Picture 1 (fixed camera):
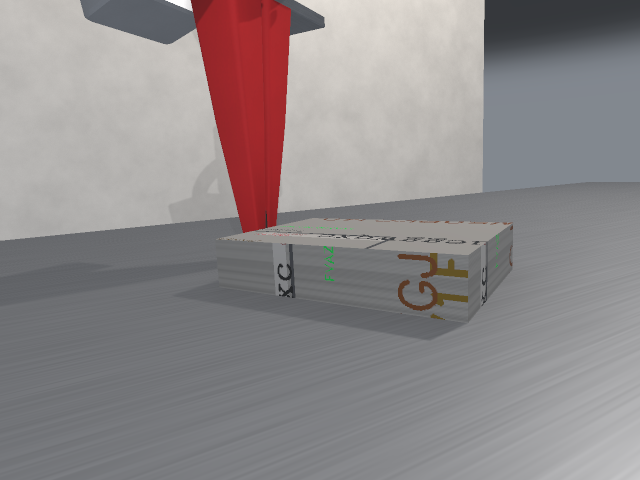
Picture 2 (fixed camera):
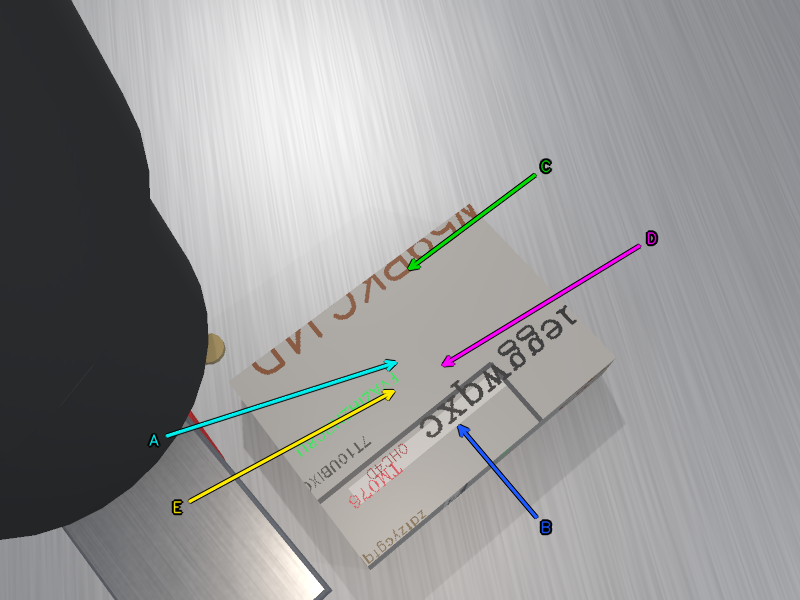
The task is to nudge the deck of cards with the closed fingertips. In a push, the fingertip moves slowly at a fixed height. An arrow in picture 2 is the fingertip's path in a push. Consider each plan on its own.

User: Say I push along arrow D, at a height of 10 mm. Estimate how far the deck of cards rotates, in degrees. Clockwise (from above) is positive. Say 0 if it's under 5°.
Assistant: 0

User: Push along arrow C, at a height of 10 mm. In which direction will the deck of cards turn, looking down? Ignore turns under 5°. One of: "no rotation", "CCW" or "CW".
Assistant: CCW
